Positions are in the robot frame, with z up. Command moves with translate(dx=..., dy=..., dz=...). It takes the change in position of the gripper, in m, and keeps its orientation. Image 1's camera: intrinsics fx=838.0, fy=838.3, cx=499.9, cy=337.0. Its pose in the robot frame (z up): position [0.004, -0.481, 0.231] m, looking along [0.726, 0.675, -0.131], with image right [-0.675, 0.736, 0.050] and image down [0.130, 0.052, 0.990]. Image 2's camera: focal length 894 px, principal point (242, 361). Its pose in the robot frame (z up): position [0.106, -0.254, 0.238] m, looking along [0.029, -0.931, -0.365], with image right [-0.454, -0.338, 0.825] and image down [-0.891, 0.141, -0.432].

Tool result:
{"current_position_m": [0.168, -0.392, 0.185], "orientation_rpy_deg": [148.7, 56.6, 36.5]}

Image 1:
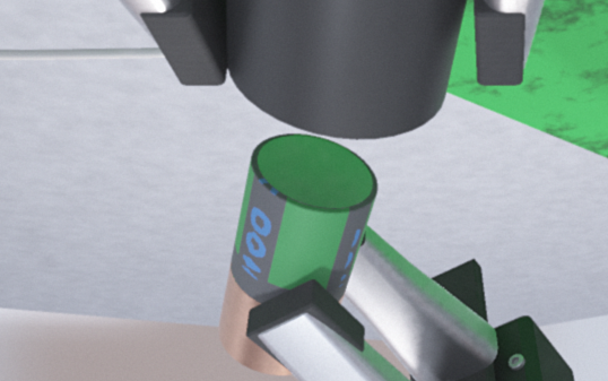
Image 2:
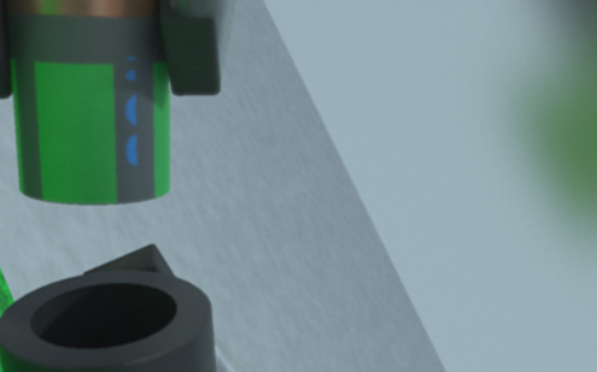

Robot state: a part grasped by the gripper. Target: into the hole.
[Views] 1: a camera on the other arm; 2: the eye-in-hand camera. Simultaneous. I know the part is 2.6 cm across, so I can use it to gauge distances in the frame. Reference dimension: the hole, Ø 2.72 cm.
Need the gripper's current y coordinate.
-0.392

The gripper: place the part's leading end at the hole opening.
translate(dx=-0.019, dy=-0.006, dz=-0.012)

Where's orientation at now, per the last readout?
[148.7, 56.6, 36.5]
